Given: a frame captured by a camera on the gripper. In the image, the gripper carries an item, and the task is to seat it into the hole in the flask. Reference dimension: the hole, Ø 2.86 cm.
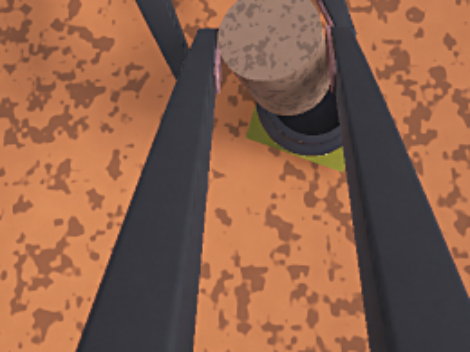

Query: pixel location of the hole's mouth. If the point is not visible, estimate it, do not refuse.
(310, 91)
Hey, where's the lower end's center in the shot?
(289, 74)
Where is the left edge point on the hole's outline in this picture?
(268, 91)
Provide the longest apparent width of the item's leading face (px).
84 px
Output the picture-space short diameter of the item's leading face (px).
76 px
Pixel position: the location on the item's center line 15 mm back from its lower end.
(278, 52)
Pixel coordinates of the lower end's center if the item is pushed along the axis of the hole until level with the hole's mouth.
(290, 81)
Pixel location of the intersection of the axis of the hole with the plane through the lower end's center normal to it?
(312, 85)
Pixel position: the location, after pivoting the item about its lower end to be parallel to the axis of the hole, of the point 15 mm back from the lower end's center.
(288, 68)
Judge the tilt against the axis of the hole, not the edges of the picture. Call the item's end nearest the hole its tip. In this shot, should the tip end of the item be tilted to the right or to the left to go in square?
It should be tilted to the left.
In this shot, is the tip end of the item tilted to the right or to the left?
It's tilted to the right.
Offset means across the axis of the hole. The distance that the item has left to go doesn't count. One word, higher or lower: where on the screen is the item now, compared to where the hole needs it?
higher
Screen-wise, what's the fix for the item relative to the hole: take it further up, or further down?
Take it further down on the screen.
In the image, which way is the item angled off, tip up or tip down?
Tip down
